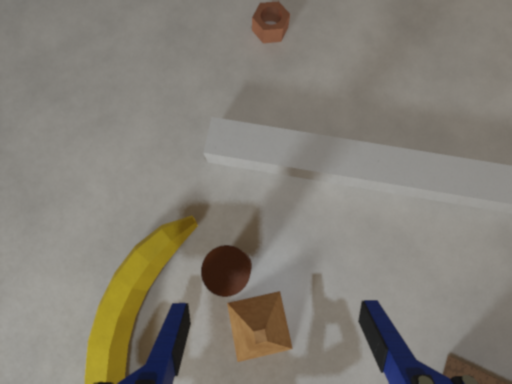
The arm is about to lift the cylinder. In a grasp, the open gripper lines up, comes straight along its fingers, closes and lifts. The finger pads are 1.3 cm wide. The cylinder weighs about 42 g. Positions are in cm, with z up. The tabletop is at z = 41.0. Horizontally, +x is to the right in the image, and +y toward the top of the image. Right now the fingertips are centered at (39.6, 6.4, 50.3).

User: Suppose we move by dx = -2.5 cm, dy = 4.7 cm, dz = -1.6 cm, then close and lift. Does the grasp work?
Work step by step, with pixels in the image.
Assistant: Open fingertips: (157, 221) and (300, 219)
Their height above the table: 7.7 cm
Way in: clear.
The fingers overlap it by 2.1 cm from their tips.
They only catch its edge, so the first finger pushes it aside.
Answer: No.
